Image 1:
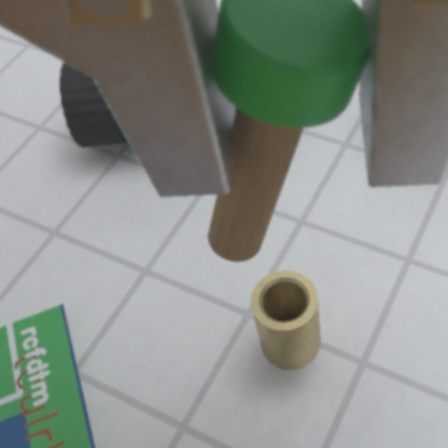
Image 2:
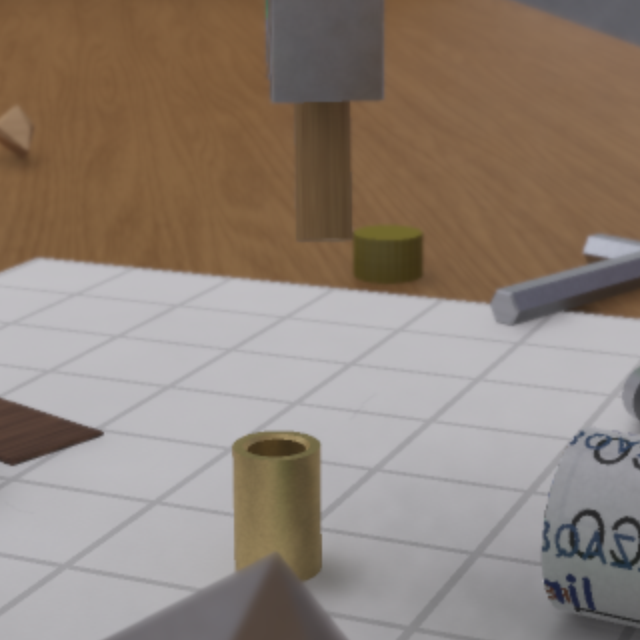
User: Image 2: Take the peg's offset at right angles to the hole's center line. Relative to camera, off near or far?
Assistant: Near
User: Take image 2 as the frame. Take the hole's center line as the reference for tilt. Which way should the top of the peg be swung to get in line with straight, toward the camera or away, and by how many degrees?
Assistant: Toward the camera, 17°
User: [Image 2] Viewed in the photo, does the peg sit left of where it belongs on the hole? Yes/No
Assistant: No
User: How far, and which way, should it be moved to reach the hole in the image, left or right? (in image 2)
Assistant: 7.2 mm left
